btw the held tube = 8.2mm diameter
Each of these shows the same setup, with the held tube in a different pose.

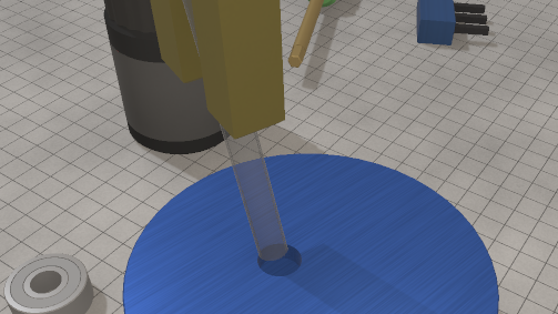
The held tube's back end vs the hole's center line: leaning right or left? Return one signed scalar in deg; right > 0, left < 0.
-11

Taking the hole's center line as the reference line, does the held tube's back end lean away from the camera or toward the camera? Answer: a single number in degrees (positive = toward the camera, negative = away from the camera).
-9

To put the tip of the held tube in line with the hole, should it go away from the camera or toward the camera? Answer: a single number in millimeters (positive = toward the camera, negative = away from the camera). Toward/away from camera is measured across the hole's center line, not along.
+2.1

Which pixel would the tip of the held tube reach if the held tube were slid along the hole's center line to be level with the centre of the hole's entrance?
(273, 254)

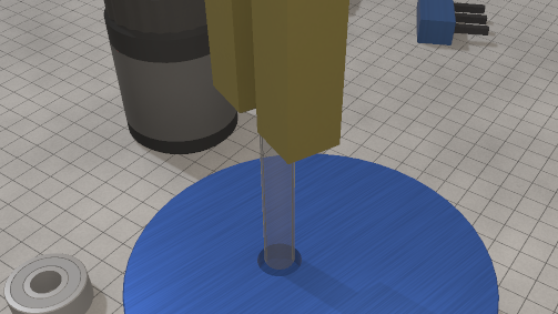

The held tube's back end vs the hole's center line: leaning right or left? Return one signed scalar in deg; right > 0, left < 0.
0

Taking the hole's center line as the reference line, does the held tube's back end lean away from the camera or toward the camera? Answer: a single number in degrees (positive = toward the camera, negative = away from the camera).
0

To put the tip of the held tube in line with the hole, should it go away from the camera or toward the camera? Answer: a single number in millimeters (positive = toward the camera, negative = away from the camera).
0.0

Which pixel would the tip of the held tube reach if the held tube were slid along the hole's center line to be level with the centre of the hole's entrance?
(279, 259)

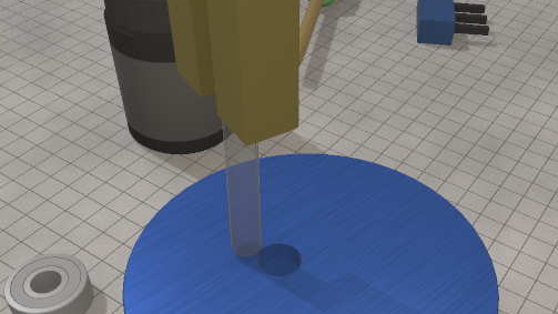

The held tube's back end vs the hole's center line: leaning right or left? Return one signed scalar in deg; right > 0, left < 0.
+1

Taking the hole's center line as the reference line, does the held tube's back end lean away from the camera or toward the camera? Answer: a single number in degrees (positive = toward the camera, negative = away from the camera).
-1

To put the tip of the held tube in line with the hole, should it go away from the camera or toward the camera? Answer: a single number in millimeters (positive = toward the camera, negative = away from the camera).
+3.9

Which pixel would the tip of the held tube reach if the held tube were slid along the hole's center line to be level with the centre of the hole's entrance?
(246, 250)

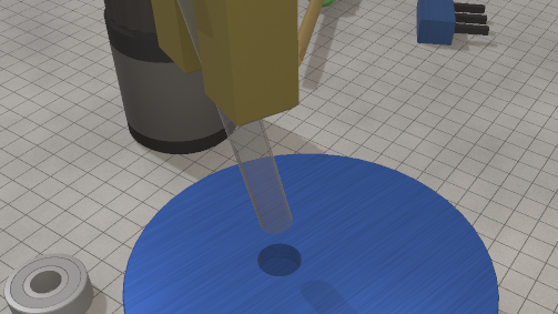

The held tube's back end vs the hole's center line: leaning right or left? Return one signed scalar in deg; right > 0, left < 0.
-11

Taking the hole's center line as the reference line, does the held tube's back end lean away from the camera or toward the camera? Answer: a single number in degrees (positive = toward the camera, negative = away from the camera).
+7

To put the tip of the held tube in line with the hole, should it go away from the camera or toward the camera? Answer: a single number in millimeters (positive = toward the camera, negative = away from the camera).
-2.4

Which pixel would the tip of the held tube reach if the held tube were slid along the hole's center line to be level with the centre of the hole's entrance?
(277, 266)

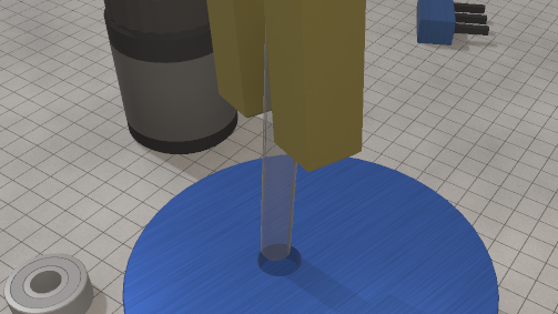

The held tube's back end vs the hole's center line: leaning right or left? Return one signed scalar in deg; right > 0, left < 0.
+3

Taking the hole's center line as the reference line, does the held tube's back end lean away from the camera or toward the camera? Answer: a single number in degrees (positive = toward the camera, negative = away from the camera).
+6

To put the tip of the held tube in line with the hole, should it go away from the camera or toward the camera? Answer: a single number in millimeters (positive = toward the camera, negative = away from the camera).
+1.6

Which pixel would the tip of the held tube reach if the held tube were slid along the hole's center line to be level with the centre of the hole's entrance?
(275, 255)

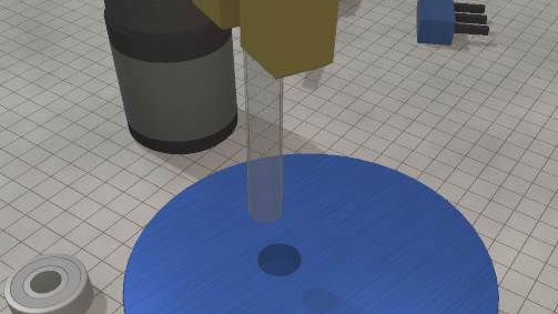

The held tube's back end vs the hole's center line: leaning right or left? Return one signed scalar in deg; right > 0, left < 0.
+1

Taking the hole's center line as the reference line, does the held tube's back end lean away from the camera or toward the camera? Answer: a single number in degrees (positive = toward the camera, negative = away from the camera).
-2

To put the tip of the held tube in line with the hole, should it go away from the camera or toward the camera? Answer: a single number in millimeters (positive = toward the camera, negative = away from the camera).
-2.9

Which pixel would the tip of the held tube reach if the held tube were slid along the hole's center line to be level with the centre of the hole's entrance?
(267, 267)

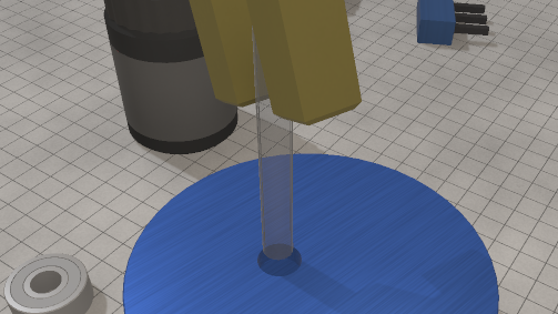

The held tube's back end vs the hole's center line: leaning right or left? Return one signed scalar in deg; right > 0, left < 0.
0

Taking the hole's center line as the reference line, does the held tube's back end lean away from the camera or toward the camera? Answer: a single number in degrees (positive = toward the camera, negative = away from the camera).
0

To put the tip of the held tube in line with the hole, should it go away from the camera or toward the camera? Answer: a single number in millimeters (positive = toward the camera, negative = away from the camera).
-0.2

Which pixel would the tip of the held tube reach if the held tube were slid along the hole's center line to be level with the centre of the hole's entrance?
(278, 260)

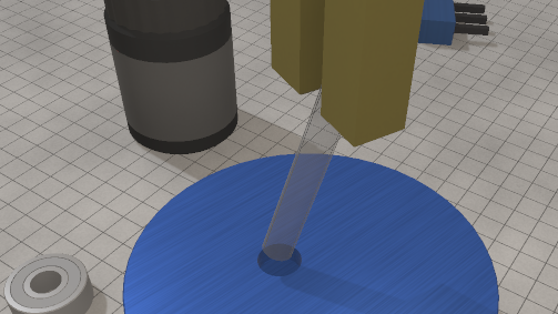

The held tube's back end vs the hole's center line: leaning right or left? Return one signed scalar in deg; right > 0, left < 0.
+17

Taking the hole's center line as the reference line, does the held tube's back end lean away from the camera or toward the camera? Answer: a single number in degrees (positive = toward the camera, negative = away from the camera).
-5

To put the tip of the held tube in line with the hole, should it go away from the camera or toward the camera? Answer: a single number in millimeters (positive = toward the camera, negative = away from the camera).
-2.4

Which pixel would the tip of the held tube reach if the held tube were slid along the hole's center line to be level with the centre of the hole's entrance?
(277, 266)
